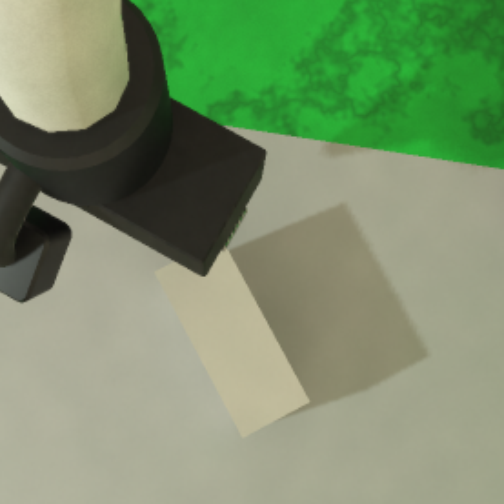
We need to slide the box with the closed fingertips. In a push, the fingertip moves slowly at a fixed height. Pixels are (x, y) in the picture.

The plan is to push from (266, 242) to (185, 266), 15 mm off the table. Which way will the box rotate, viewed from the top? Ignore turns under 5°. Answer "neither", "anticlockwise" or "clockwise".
anticlockwise
